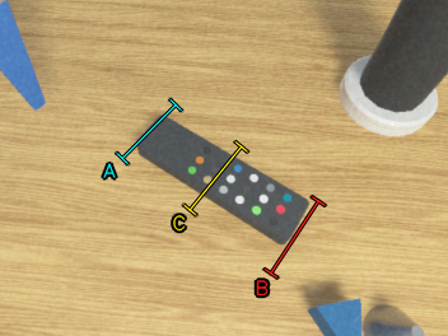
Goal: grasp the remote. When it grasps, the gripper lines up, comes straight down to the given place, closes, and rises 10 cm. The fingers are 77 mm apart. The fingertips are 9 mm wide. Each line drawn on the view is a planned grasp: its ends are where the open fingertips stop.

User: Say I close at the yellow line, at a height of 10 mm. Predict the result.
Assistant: It's held firmly, and lifts cleanly.
